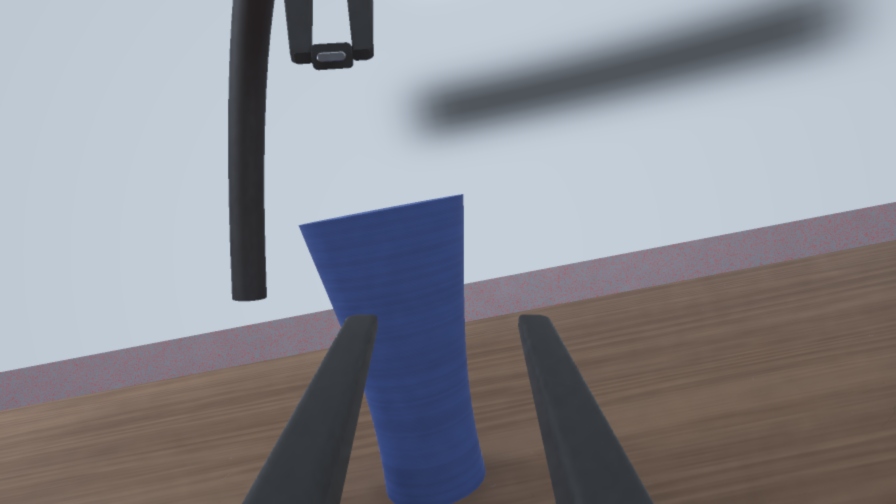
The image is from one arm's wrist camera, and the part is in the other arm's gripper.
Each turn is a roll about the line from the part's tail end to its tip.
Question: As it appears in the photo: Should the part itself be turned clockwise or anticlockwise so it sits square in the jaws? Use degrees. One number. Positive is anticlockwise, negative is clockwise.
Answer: 0
